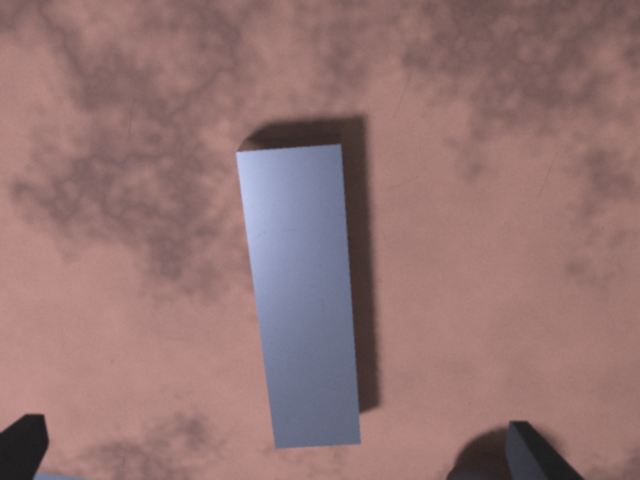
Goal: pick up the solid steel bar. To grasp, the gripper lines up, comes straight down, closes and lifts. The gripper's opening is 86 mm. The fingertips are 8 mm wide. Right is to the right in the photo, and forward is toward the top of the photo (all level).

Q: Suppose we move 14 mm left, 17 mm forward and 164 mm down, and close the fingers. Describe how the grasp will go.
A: It swings in the fingers, since they grip too far from its center of mass.
